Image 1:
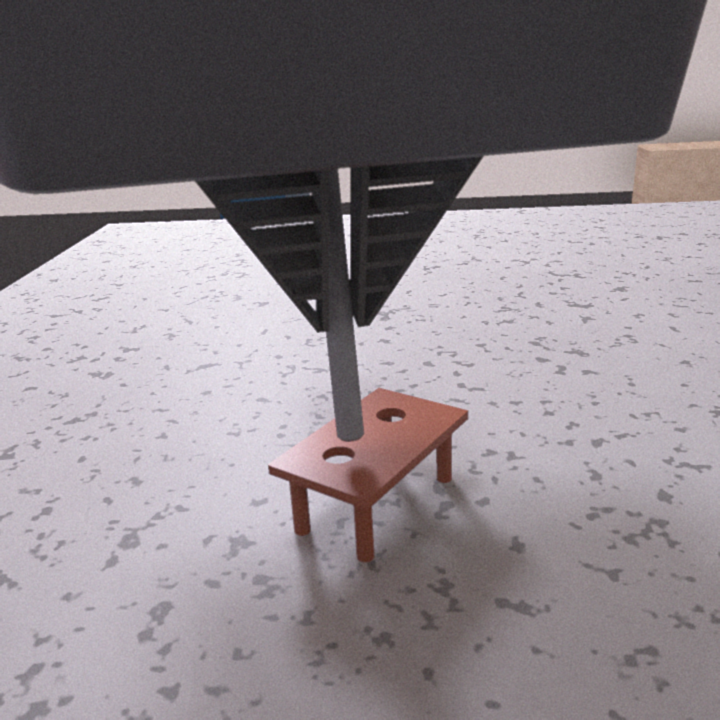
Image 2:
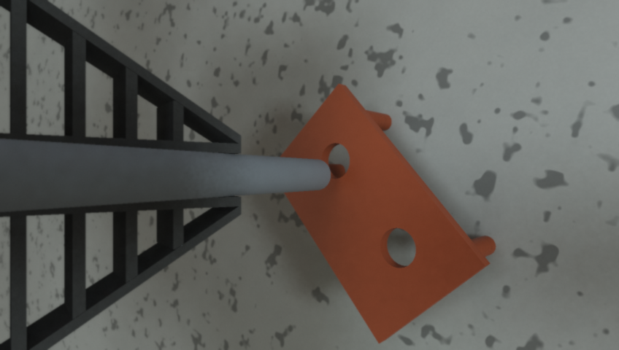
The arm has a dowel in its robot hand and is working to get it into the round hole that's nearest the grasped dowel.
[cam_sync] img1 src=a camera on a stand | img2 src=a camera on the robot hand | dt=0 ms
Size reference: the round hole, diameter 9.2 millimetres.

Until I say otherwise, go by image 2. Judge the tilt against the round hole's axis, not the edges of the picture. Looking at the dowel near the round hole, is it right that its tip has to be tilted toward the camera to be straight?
Yes

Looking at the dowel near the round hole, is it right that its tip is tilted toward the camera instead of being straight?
No

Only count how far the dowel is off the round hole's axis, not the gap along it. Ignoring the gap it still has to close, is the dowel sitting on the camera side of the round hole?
No

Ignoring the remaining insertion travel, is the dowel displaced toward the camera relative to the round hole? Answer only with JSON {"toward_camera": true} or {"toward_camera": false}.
{"toward_camera": false}

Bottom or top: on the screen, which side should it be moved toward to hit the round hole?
top

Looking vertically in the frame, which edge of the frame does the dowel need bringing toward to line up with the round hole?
The top edge

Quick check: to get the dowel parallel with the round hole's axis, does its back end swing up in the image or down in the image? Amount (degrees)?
0 degrees

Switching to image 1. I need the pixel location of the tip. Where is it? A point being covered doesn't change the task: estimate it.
(351, 438)

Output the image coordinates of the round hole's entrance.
(338, 454)

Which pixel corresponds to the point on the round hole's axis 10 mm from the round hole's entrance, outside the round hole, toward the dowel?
(336, 423)

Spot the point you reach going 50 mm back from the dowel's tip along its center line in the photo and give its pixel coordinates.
(332, 256)

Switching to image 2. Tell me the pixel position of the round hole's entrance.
(335, 160)

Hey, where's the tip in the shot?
(318, 174)

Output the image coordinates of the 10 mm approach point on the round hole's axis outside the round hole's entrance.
(310, 159)

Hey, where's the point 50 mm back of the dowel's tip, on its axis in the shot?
(168, 175)

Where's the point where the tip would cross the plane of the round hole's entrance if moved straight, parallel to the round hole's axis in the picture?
(331, 174)

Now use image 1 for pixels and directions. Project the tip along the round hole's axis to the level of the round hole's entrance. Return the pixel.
(352, 454)
